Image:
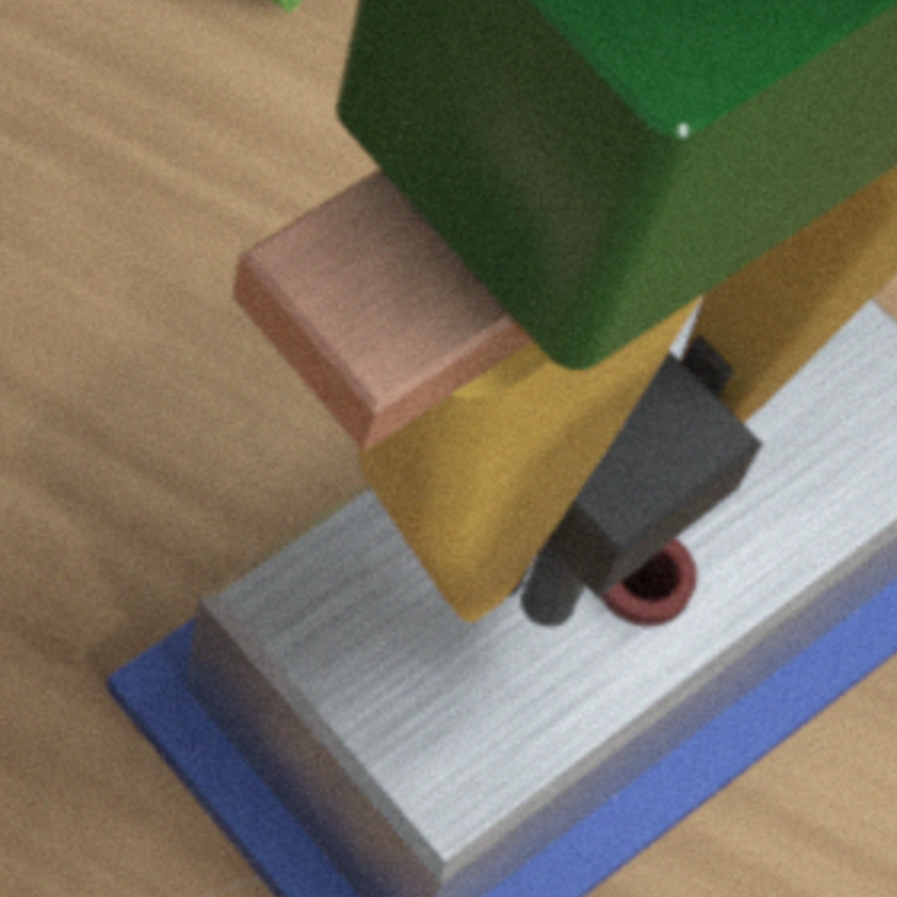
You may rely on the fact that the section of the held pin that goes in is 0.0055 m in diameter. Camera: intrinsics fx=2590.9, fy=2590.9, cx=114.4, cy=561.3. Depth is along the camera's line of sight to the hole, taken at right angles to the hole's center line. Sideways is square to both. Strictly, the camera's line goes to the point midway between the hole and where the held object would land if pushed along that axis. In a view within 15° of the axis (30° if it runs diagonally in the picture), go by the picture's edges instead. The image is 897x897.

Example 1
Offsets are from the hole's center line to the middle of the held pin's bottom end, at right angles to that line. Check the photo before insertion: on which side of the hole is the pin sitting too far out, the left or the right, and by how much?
The left, 7.8 mm

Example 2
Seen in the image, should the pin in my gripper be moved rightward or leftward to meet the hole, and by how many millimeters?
Rightward, 7.8 mm

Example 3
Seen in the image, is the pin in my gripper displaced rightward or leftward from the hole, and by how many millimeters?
Leftward, 7.8 mm

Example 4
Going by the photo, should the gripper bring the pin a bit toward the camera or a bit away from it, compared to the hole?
A bit away from the camera, 14.3 mm.

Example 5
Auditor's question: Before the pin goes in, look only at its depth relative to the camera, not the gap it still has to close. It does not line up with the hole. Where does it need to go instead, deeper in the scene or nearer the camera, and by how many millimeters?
Deeper in the scene, 14.3 mm

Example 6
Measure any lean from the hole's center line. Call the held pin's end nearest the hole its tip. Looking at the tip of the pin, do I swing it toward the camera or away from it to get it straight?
Toward

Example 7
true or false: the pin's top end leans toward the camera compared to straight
true
